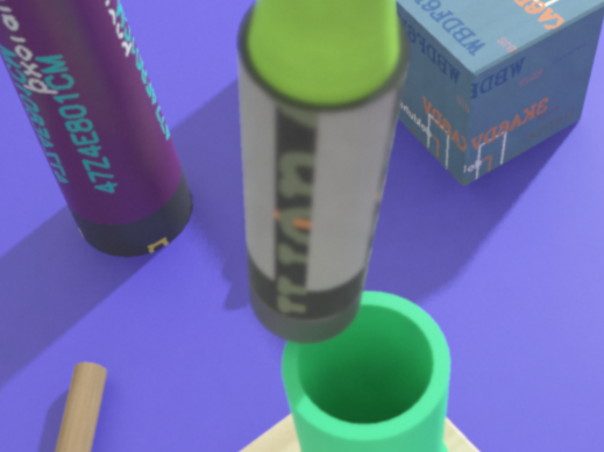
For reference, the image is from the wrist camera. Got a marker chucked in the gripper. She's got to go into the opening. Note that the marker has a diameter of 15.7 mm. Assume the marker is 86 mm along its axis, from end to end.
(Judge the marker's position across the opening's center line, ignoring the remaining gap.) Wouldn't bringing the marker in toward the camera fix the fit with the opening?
Yes
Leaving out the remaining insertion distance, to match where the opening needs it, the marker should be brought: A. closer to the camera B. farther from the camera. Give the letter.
A
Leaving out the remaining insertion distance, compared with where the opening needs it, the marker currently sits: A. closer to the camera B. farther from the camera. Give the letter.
B
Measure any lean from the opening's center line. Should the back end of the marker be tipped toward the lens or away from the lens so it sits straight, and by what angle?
Away from the lens, 6°
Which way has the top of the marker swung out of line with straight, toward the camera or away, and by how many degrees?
Toward the camera, 6°
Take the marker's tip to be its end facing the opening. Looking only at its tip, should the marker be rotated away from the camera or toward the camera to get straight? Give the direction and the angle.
Toward the camera, 6°
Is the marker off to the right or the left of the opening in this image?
The left
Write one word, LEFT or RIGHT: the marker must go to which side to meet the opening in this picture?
RIGHT
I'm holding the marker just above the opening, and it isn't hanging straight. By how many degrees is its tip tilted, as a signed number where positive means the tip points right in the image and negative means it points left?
-7°
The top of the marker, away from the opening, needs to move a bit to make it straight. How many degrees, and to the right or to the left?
7° to the left
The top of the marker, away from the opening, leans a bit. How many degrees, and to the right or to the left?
7° to the right
